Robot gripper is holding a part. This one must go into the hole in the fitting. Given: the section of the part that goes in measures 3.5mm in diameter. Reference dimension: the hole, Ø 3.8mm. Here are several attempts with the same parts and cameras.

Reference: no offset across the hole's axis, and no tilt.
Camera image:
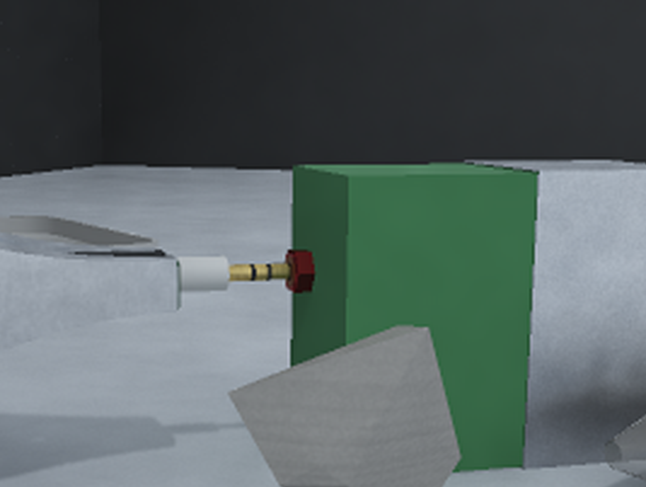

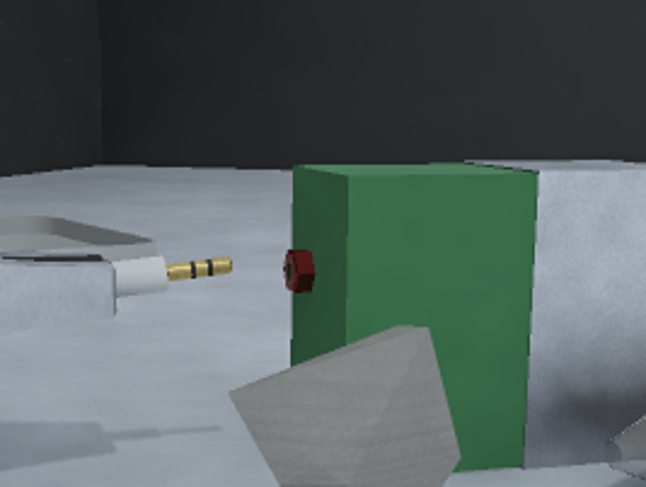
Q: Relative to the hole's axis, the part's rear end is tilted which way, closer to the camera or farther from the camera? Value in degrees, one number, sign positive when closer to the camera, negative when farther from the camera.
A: -3
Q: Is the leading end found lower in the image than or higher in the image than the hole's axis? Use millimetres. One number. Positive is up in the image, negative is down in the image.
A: 2
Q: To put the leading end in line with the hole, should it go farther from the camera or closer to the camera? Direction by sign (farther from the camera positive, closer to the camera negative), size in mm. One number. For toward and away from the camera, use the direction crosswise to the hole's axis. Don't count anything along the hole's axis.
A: 3
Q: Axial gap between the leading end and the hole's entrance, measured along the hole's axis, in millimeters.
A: 14 mm

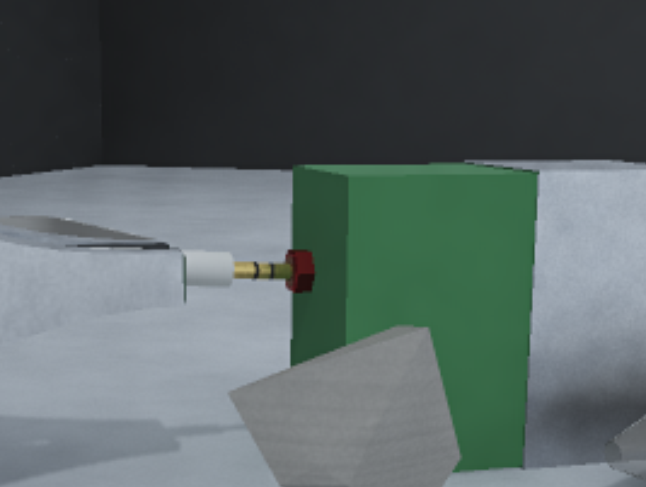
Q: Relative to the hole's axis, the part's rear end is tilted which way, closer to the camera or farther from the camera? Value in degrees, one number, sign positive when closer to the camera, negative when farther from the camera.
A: 6
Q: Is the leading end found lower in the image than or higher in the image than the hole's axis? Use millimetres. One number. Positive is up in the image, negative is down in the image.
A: 0
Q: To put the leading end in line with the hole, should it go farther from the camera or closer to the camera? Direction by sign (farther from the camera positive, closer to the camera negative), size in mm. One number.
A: 1
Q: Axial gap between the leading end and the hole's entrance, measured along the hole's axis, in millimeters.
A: 0 mm

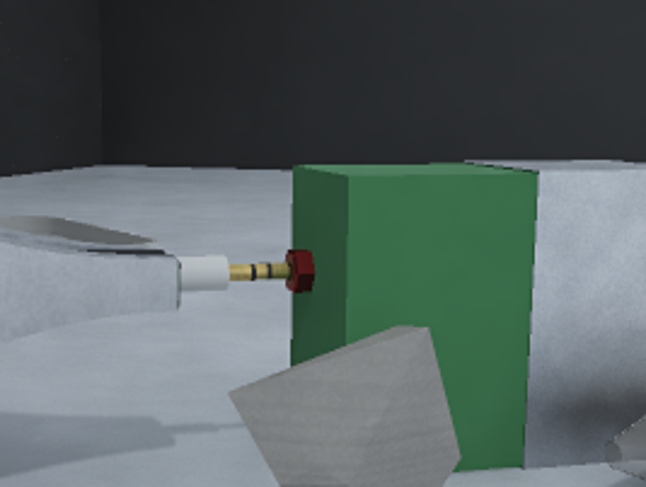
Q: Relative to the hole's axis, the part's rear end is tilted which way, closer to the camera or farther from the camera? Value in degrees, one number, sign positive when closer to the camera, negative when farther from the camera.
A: 0
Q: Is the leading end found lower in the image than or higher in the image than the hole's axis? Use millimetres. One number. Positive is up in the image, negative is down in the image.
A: 0
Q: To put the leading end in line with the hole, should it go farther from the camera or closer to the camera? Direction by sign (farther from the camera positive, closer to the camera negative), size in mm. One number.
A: 0
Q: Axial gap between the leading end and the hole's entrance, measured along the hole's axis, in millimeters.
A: 0 mm

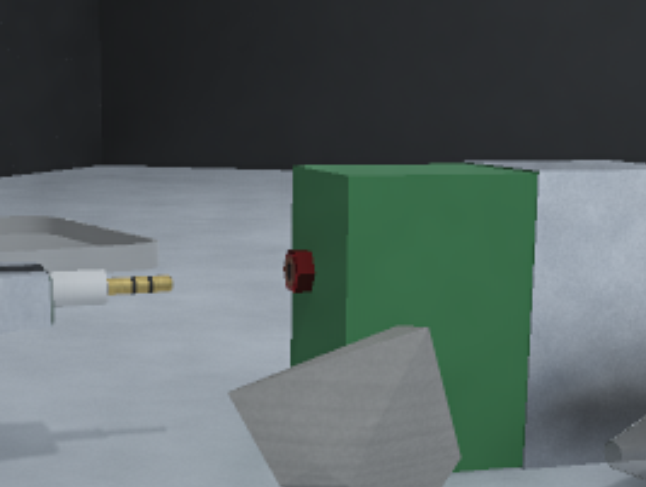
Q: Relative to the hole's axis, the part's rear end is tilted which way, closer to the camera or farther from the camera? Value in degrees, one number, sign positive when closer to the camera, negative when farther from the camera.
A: -1
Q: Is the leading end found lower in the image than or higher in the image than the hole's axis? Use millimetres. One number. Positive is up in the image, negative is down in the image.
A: -2
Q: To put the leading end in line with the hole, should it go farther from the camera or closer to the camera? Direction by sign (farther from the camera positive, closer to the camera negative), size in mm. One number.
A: -3
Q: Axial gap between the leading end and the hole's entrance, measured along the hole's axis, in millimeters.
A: 25 mm
